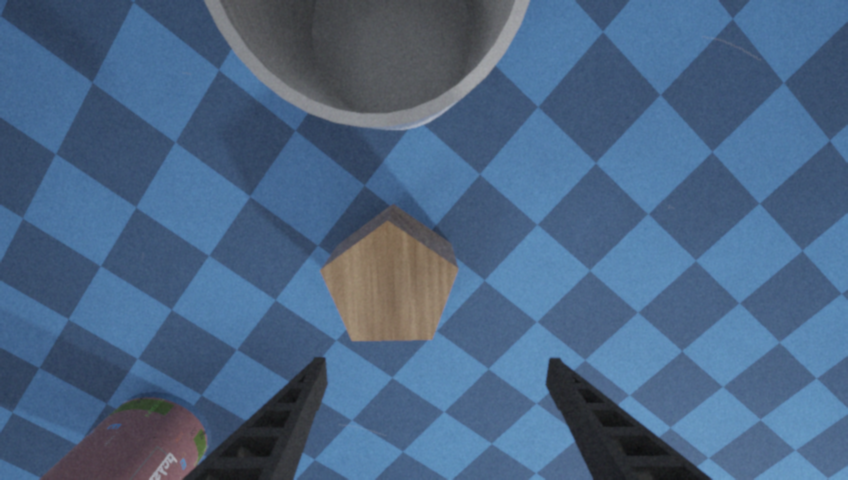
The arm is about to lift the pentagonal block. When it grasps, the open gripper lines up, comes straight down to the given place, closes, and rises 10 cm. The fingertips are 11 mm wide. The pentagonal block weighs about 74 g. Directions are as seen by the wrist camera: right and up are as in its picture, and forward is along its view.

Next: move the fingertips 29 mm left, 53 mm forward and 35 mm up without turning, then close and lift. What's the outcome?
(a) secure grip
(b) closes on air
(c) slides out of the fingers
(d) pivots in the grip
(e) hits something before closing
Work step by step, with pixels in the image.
Open fingertips: [303, 274] and [464, 276]
Their height above the table: 13 mm
Way in: clear.
The fingers overlap it by 27 mm from their tips.
Width at the pads: 62 mm
Once gripped, the pads press on it about 20° from head-on.
Weight: about 74 g
Center of mass: [392, 274], 4 mm horizontally from the middle of where it's gripped
The pads can hold that.
Answer: a

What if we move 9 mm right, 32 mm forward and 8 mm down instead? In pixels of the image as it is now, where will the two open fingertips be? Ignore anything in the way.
[361, 362] and [540, 362]

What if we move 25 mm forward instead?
[341, 351] and [529, 352]
